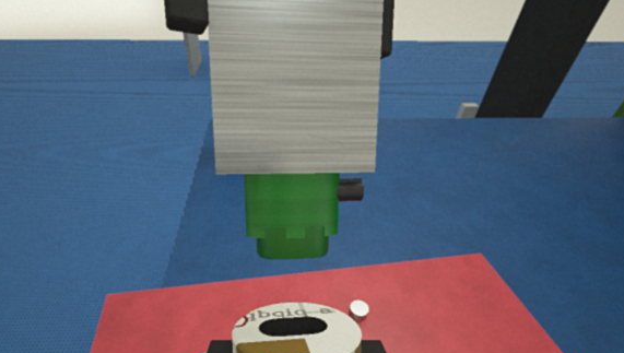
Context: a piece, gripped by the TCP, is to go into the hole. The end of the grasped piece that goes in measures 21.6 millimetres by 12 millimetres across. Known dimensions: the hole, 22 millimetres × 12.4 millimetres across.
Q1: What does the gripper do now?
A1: It's lined up and straight, so push it straight in.
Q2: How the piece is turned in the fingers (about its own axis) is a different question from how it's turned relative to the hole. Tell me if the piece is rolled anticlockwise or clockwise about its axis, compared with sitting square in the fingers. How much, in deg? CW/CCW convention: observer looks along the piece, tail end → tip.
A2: clockwise, 18°
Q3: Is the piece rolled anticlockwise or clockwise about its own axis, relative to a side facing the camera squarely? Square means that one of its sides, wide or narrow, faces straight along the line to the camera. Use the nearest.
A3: anticlockwise
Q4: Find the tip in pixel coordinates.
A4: [292, 254]
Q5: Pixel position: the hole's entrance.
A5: [293, 325]
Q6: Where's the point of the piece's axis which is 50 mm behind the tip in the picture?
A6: [291, 71]
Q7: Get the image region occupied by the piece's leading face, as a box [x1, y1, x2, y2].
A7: [258, 249, 326, 259]
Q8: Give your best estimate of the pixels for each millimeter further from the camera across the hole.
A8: 1.5
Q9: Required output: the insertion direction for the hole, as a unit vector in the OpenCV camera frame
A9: [0.01, 0.98, 0.22]
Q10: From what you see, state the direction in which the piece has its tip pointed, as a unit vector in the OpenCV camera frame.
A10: [0.01, 0.98, 0.22]
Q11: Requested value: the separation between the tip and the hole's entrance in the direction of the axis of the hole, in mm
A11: 23.5 mm
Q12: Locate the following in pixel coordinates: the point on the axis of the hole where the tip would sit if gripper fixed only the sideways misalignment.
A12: [292, 253]
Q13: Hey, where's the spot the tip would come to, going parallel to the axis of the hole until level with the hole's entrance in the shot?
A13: [293, 326]
